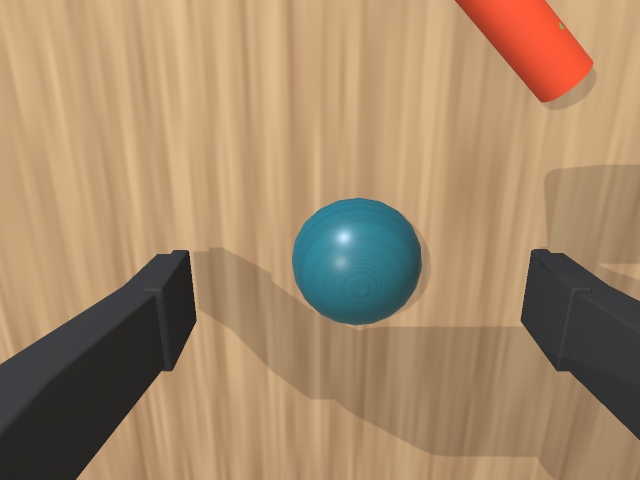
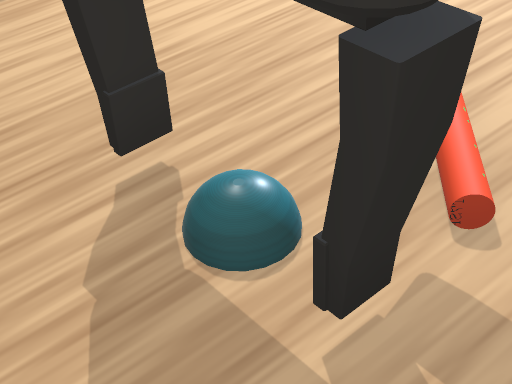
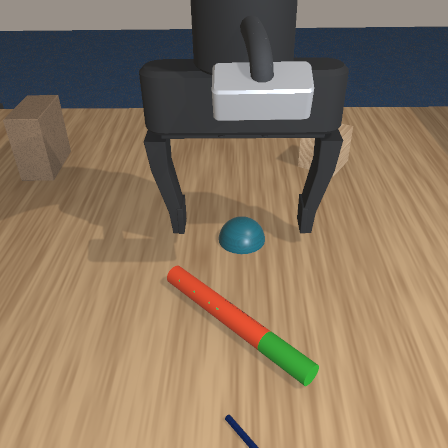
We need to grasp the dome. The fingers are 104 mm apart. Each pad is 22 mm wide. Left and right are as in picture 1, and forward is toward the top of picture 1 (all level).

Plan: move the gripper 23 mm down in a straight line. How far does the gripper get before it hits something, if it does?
About 15 mm
